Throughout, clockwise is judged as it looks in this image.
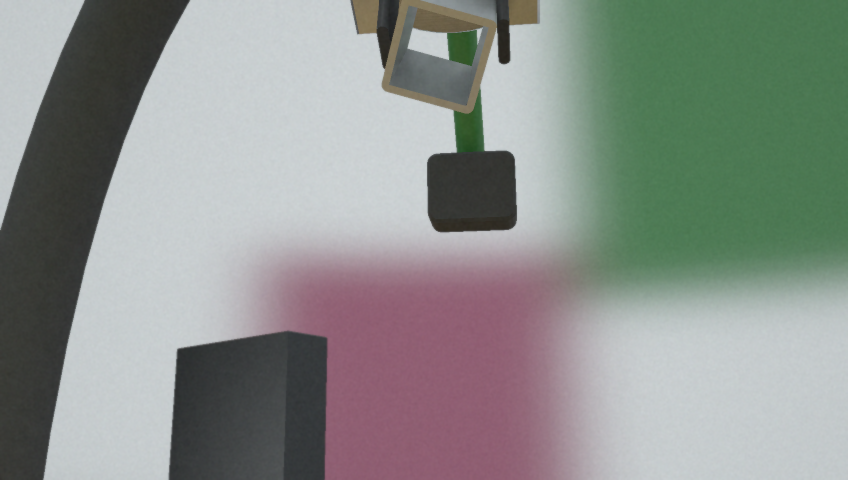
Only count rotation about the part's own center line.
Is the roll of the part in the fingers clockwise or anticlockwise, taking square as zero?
Clockwise

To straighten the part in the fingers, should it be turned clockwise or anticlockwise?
Anticlockwise

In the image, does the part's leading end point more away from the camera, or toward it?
Toward
